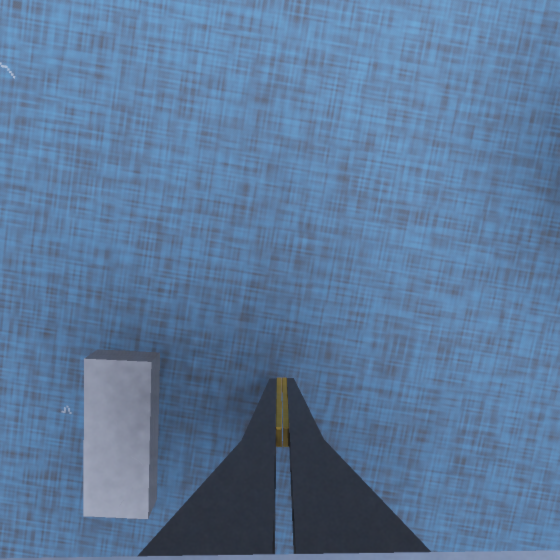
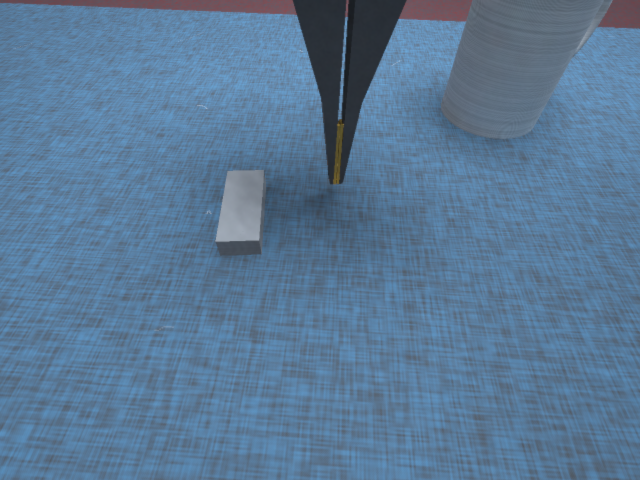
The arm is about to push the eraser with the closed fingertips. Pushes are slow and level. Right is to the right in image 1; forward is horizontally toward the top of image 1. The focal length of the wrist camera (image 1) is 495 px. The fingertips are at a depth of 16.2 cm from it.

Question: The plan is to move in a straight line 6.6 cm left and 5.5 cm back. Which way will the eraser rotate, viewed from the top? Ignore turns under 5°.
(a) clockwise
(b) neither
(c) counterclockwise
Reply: a

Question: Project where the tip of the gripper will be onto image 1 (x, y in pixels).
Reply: [86, 540]

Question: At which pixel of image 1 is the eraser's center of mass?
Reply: [122, 432]

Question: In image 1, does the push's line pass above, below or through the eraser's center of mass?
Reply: Below it

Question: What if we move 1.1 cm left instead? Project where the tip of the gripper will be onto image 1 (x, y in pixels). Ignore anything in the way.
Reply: [249, 384]
